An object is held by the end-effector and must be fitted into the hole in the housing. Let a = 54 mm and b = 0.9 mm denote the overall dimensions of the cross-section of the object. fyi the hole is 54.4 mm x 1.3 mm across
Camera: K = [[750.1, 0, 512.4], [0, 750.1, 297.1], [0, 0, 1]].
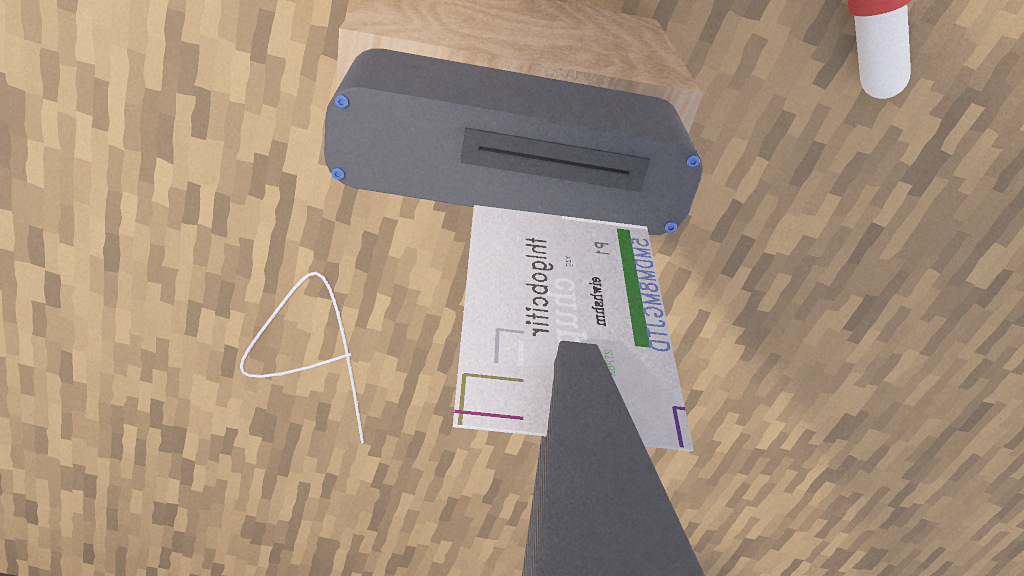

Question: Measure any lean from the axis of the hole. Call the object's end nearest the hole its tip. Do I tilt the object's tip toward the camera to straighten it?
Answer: No.
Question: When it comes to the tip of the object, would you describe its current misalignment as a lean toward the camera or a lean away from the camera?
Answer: Toward
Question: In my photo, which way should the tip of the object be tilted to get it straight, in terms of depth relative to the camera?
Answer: Away from the camera
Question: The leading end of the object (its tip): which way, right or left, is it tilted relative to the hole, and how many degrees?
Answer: Right, 1.7°
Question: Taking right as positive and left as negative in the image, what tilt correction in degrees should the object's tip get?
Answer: -1.7°
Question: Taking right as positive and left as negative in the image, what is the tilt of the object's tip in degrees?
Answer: 1.7°
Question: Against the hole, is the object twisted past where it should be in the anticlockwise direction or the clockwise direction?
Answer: anticlockwise
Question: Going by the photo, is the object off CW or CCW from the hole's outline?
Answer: It's off 2.1° CCW.
